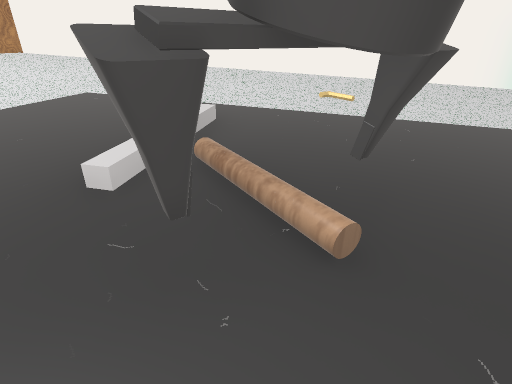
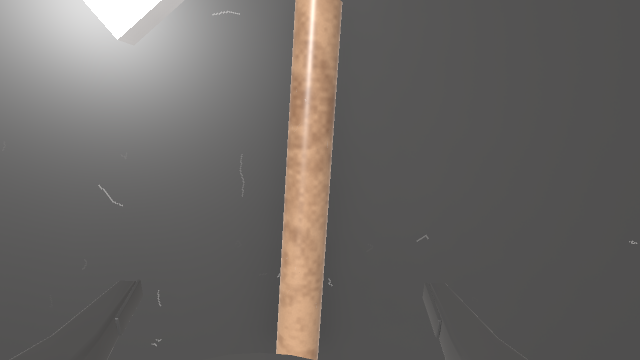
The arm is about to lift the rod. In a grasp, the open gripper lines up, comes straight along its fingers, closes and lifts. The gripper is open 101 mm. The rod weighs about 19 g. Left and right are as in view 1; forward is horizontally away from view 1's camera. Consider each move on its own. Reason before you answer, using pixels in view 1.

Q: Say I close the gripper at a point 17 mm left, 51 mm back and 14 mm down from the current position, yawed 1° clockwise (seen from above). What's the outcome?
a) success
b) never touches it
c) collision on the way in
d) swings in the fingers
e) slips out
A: Open fingertips: (85, 355) and (345, 230)
Their height above the table: 11 mm
Way in: a finger hits the rod at (354, 223).
Answer: c

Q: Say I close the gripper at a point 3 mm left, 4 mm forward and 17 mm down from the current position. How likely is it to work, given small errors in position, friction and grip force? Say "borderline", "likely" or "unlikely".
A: Open fingertips: (184, 242) and (343, 183)
Their height above the table: 8 mm
Way in: clear.
The fingers overlap it by 11 mm from their tips.
Width at the pads: 17 mm
Once gripped, the pads press on it about 5° from head-on.
Weight: about 19 g
Center of mass: (256, 181)
The pads can hold that.
Answer: likely

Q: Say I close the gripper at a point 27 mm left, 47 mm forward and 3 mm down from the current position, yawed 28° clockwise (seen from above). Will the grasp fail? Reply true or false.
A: Open fingertips: (148, 154) and (315, 148)
Their height above the table: 21 mm
Way in: clear.
Between the pads: nothing. They close 4 mm short of it.
Answer: true

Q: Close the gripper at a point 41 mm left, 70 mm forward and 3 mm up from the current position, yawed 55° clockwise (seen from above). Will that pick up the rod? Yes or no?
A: Open fingertips: (150, 122) and (290, 138)
Their height above the table: 28 mm
Way in: clear.
Between the pads: nothing. They close 11 mm short of it.
Answer: No

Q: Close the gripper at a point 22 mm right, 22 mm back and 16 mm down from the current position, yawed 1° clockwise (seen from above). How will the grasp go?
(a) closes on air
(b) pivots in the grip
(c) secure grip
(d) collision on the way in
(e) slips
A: Open fingertips: (239, 281) and (404, 202)
Their height above the table: 9 mm
Way in: clear.
The fingers overlap it by 8 mm from their tips.
Width at the pads: 16 mm
Once gripped, the pads press on it about 5° from head-on.
Weight: about 19 g
Center of mass: (256, 181)
The pads can hold that.
Answer: c
